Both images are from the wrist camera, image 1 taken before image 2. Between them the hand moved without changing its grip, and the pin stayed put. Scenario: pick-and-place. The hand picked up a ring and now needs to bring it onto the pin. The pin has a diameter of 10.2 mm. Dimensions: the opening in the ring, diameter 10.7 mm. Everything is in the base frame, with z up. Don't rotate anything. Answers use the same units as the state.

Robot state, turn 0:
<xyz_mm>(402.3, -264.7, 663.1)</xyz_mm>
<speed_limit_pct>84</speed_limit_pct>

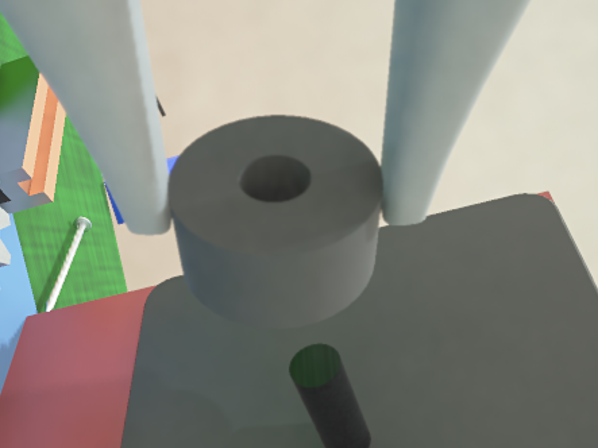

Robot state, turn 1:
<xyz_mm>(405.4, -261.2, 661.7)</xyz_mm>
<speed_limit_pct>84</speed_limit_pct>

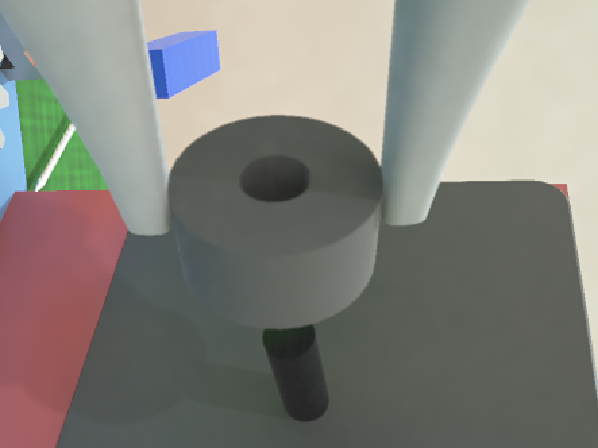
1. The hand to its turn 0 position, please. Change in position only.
(-3.1, -3.5, 1.4)
